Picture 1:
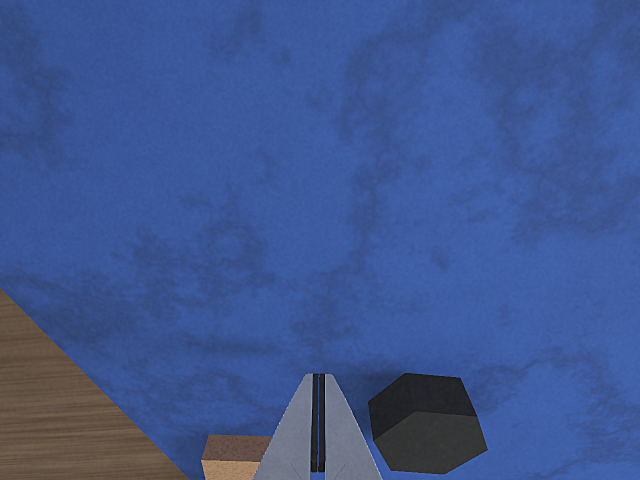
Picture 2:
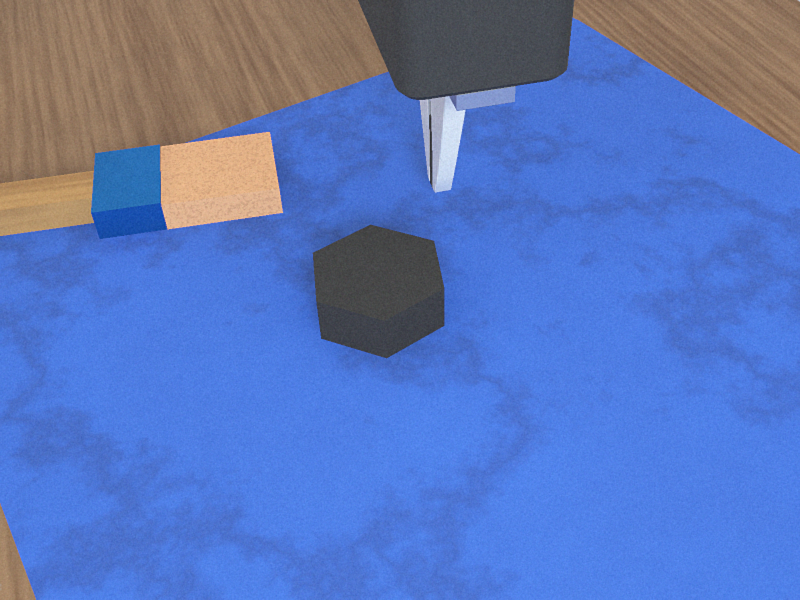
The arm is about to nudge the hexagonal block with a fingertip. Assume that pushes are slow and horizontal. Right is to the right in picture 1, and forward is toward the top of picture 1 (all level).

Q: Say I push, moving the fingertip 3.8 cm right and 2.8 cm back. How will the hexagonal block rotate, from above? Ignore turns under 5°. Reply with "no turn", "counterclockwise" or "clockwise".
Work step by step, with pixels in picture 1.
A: The push goes from (318, 378) to (409, 424).
In picture 1, it goes mostly right.
The center of mass is at (425, 424). Projected to the push's height, it's at (427, 433).
The push's line passes through the center of mass.
Pushing right, through the center of mass, slides it with almost no turn.
Answer: no turn

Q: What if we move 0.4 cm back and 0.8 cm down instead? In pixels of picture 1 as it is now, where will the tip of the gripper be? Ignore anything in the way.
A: (319, 367)

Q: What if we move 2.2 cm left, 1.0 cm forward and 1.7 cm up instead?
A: (248, 402)

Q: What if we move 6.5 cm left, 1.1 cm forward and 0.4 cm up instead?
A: (136, 365)
